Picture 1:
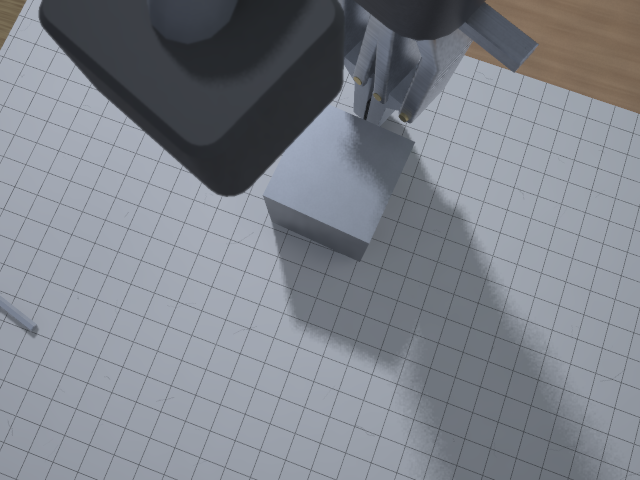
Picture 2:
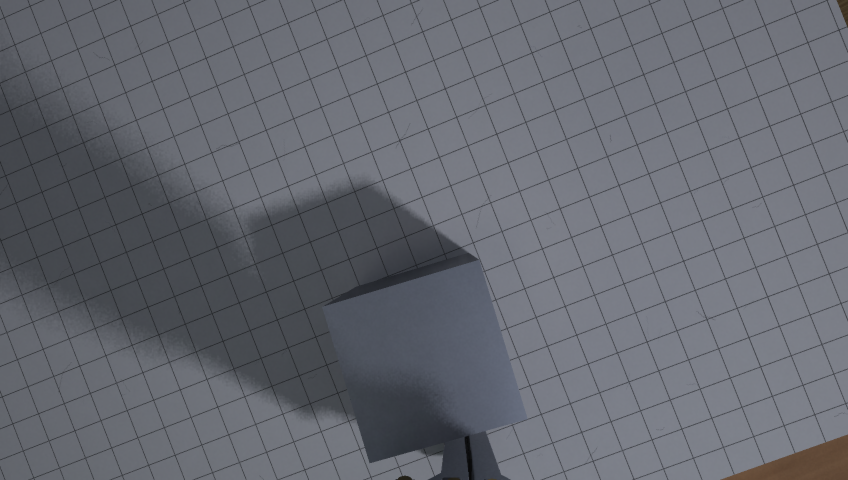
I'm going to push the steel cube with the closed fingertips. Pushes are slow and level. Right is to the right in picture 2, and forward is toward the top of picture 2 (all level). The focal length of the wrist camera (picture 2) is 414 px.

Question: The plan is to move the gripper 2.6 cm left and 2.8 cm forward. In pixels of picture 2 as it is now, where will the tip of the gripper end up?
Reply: (401, 385)

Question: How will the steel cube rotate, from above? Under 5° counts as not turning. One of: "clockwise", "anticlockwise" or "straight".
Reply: clockwise
